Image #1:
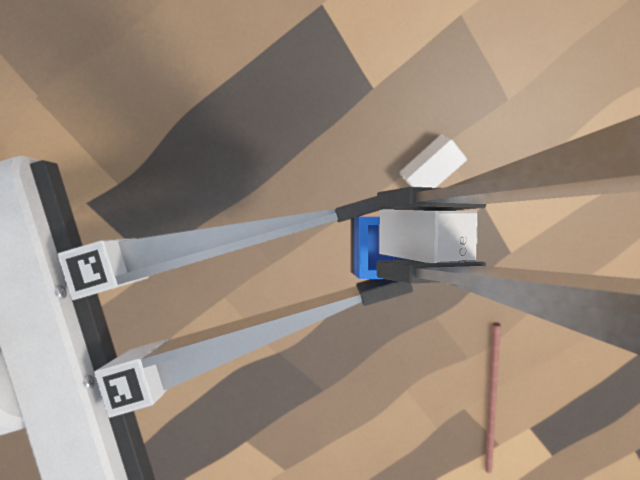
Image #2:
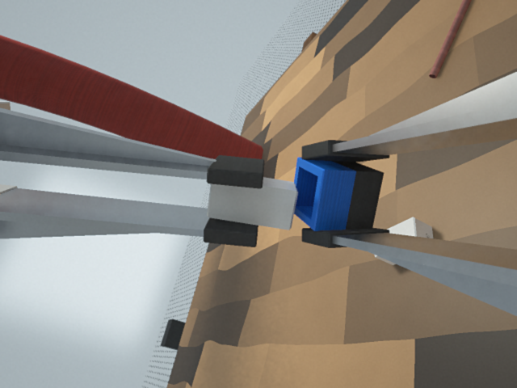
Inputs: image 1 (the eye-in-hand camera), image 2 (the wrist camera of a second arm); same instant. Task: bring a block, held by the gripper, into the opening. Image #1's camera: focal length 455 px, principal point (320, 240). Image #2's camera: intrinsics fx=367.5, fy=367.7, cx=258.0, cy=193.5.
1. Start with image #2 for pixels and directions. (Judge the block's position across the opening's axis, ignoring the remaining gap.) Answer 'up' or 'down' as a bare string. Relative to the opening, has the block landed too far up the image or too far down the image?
down
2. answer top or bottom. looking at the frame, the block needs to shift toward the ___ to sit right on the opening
top
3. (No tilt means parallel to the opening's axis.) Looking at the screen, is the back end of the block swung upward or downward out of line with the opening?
upward
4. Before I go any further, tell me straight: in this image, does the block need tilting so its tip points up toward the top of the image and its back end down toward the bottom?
Yes
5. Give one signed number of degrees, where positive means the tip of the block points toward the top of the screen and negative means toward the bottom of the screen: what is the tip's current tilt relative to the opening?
-7.9
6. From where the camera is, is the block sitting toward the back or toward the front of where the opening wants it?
back
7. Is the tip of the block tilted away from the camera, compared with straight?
No
